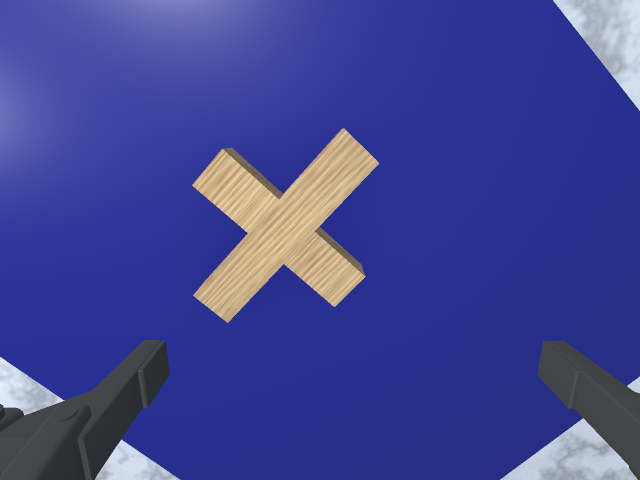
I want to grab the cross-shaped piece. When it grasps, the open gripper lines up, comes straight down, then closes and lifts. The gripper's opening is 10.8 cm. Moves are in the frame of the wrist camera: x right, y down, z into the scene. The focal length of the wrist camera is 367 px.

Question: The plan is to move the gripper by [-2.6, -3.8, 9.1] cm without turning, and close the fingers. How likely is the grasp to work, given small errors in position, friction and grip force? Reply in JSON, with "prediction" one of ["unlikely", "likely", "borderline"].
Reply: {"prediction": "likely"}
